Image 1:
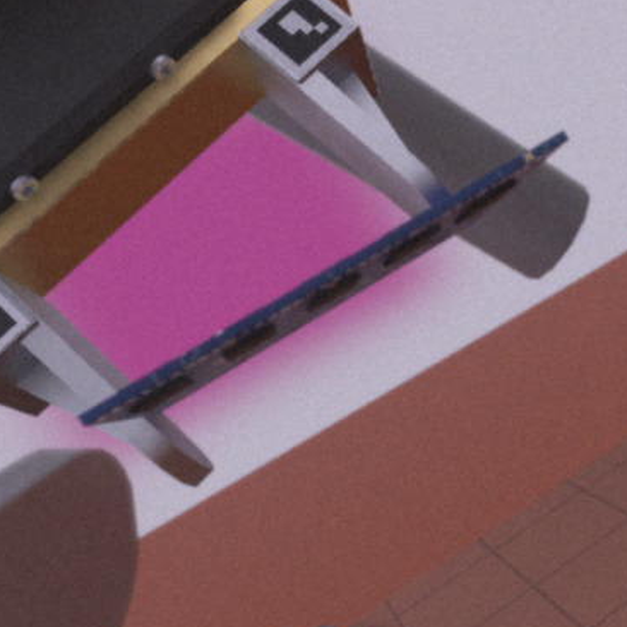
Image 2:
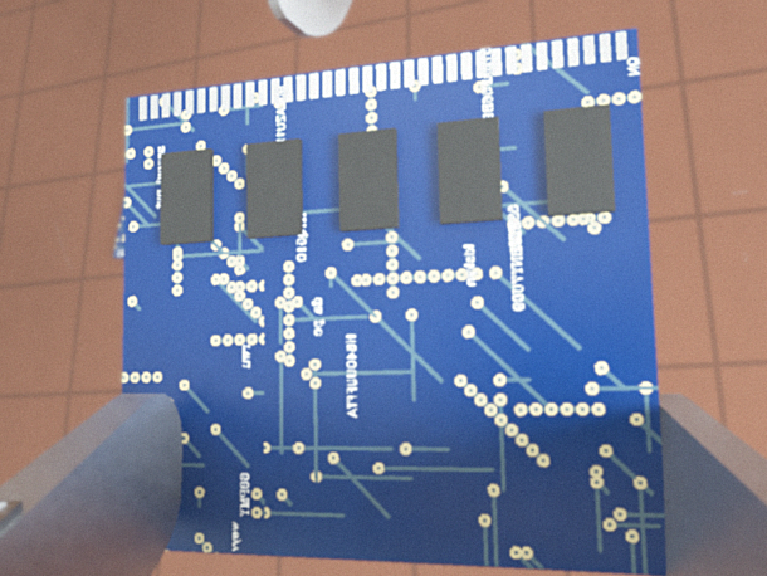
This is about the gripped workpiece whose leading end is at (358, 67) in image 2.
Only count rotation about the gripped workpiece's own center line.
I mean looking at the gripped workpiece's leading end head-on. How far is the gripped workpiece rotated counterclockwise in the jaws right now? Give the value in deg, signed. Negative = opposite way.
-14

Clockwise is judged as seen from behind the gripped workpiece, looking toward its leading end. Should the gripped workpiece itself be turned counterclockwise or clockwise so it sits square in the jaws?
clockwise

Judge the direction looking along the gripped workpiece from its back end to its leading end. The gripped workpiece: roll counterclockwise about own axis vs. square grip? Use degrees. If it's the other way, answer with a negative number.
+14

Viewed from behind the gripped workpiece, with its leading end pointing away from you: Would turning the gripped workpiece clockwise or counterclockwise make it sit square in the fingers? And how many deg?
clockwise, 14 degrees

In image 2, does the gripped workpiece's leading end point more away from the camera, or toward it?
away
